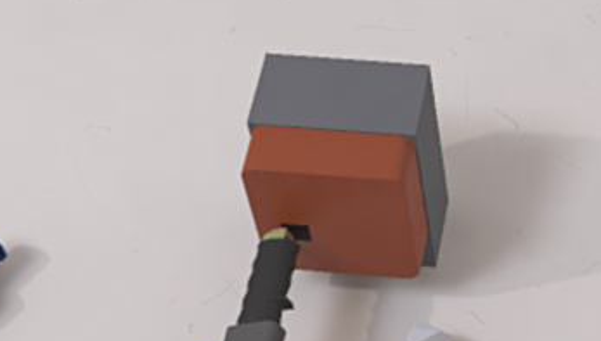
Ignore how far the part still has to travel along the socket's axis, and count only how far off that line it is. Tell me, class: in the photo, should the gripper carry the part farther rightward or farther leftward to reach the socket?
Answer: It should carry it farther rightward.
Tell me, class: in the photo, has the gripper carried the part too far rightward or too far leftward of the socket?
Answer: It has carried it too far leftward.
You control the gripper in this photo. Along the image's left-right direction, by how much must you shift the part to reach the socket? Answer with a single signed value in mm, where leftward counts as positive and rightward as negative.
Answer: -5 mm
